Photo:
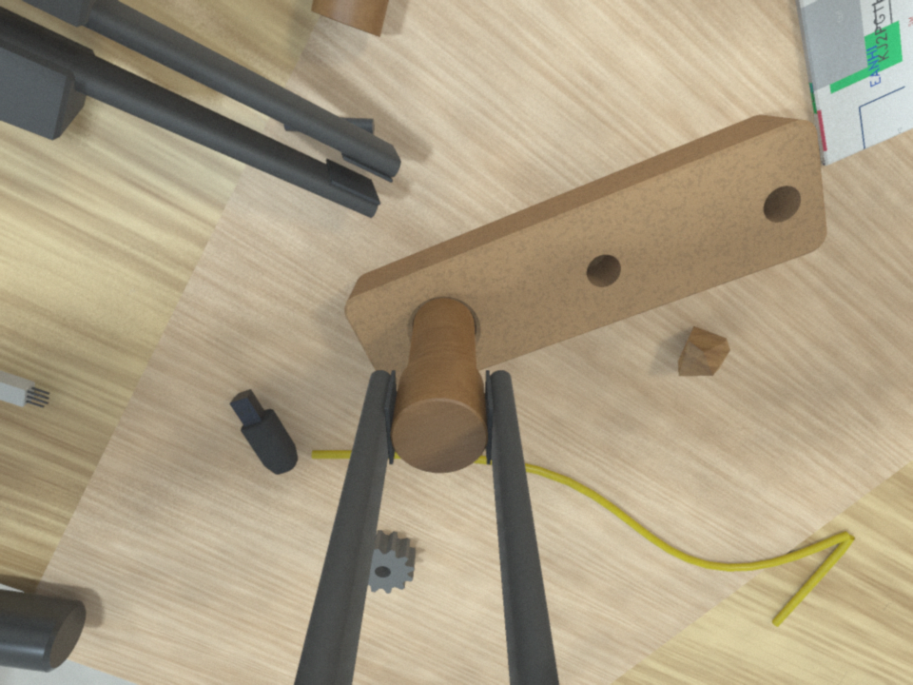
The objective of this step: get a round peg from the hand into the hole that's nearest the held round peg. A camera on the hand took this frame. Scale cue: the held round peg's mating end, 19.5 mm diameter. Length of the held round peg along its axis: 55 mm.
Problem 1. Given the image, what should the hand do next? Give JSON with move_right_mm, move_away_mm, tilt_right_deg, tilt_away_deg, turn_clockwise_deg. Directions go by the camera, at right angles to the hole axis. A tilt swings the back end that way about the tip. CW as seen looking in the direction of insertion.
{"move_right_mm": 0.1, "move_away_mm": 3.7, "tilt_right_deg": 0, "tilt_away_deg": -4, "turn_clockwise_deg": 0}
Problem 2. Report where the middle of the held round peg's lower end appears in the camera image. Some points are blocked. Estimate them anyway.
(444, 325)
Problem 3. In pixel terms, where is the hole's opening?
(444, 330)
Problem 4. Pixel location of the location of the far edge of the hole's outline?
(442, 359)
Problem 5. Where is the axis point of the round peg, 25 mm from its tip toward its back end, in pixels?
(442, 367)
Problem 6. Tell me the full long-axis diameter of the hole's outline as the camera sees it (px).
65 px
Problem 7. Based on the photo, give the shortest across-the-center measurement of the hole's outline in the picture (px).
59 px
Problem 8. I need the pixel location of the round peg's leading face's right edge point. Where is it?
(474, 326)
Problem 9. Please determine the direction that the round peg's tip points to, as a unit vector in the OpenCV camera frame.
[0.00, -0.51, 0.86]
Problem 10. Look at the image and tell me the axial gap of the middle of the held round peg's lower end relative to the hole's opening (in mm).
3.8 mm
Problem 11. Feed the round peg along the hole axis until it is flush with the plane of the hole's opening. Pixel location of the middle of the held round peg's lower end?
(444, 320)
